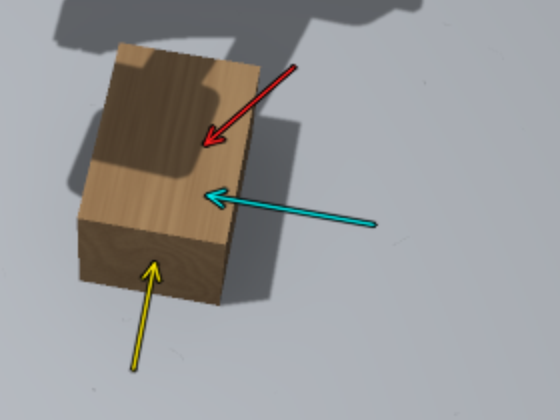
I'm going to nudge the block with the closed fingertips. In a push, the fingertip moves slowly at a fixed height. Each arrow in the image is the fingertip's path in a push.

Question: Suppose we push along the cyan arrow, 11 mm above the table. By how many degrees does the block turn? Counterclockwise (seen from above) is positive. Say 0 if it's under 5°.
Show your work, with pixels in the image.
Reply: The push goes from [373, 224] to [208, 195].
In the image, it goes mostly left.
The center of mass is at [169, 174]. Projected to the push's height, it's at [168, 188].
The push's line passes through the center of mass.
Pushing left, through the center of mass, slides it with almost no turn.
Answer: 0
